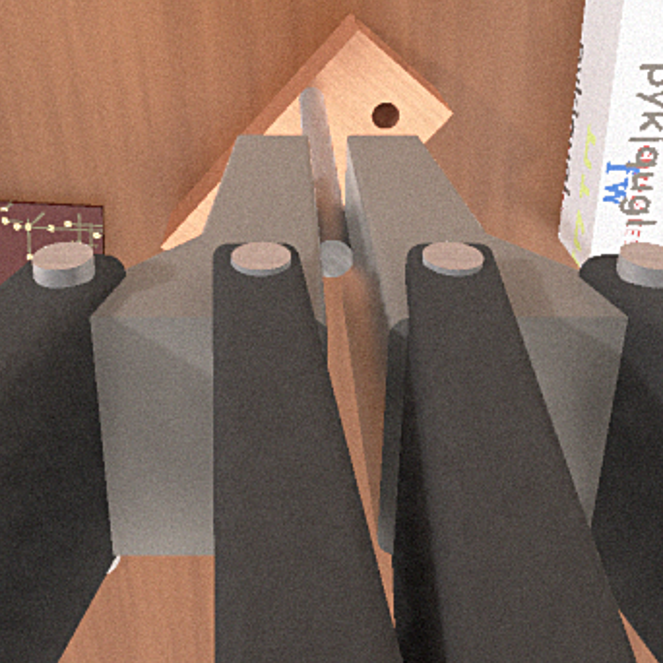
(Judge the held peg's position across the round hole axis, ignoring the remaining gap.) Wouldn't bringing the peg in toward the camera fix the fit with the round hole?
No

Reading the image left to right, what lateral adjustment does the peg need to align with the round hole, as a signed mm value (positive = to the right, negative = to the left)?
+13 mm

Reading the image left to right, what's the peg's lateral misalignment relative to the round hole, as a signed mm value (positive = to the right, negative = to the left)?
-13 mm
